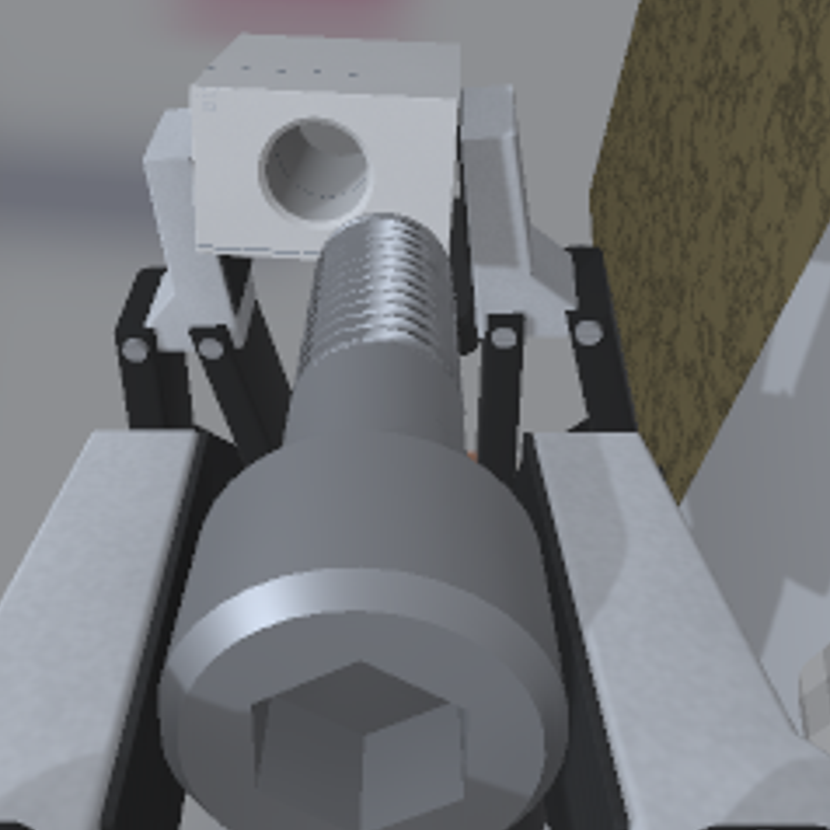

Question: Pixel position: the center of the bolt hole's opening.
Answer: [316, 175]

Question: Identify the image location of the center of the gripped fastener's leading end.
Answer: [383, 273]

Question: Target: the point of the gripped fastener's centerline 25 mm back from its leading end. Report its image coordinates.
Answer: [377, 384]

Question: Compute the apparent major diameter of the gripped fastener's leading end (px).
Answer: 125

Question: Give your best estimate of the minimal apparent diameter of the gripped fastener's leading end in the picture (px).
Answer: 113

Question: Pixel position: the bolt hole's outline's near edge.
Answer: [329, 126]

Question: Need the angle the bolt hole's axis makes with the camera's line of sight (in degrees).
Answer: 19.5

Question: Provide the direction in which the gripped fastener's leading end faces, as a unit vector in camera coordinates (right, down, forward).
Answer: [0.04, -0.43, 0.90]

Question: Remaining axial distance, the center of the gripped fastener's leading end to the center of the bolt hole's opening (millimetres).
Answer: 44.5 mm

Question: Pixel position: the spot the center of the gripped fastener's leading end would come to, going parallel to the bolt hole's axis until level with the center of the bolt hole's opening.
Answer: [402, 158]

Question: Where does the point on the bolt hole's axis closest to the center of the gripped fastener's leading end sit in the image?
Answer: [269, 293]

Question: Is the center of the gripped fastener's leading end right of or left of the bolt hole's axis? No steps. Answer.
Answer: Right

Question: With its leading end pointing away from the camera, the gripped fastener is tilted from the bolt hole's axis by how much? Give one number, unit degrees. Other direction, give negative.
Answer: -0.6

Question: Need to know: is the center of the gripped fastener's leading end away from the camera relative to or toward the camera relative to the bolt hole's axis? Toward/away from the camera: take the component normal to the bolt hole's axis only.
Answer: Toward

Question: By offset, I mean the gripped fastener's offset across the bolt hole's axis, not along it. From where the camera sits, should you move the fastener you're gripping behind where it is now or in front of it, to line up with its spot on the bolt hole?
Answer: Behind

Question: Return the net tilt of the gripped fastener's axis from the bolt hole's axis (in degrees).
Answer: 3.0
